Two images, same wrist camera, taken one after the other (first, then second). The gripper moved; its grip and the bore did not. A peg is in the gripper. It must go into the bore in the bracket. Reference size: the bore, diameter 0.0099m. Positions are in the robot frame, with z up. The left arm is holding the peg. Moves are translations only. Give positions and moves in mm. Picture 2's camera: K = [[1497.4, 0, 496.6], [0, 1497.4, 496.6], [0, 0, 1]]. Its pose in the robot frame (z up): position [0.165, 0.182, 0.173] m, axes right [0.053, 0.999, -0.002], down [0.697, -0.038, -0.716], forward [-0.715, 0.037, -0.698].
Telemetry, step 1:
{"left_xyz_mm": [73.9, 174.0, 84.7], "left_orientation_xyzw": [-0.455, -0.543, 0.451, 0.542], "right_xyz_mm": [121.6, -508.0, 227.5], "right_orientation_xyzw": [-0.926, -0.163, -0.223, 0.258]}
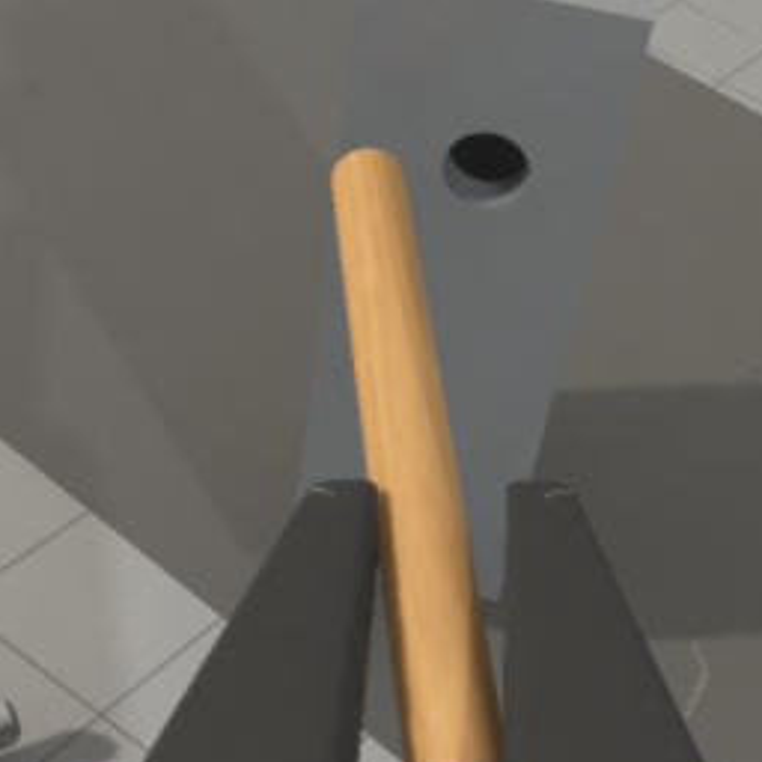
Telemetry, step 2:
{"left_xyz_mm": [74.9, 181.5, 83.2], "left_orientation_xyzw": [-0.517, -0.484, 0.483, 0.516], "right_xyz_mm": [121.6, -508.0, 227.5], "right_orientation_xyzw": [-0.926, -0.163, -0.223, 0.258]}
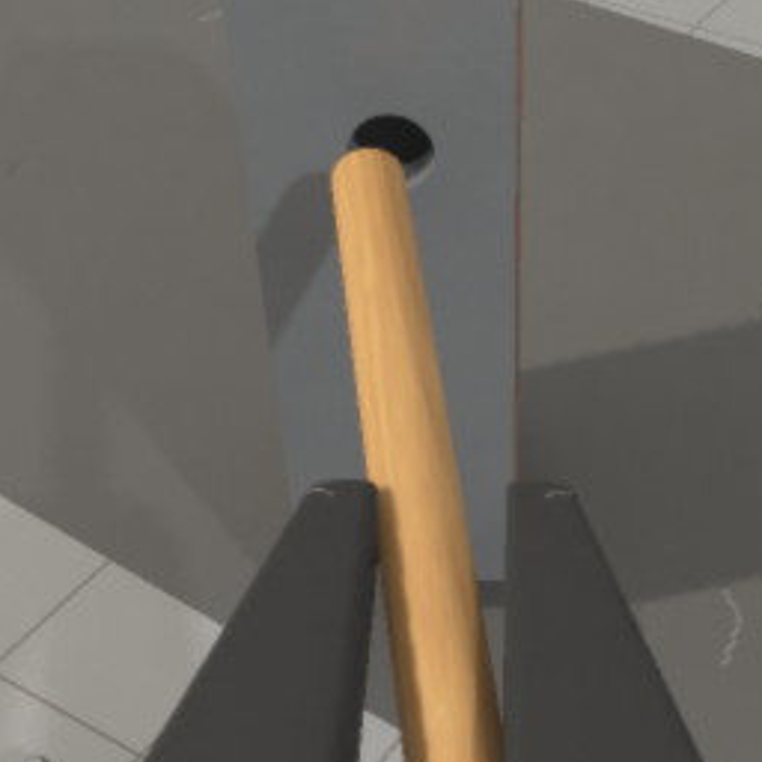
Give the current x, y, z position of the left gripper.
[74.9, 181.5, 83.2]
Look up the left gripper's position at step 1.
[73.9, 174.0, 84.7]
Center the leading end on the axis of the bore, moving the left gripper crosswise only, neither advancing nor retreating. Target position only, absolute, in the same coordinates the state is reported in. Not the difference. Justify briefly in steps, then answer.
Now at [74.9, 181.5, 83.2]
Move by [0.1, 1.7, -2.7]
x: 74.9 + 0.1 = 75.0
y: 181.5 + 1.7 = 183.2
z: 83.2 - 2.7 = 80.5
Answer: [75.0, 183.2, 80.5]
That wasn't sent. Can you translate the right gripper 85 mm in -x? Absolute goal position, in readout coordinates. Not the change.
[36.6, -508.0, 227.5]
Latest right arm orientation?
[-0.926, -0.163, -0.223, 0.258]
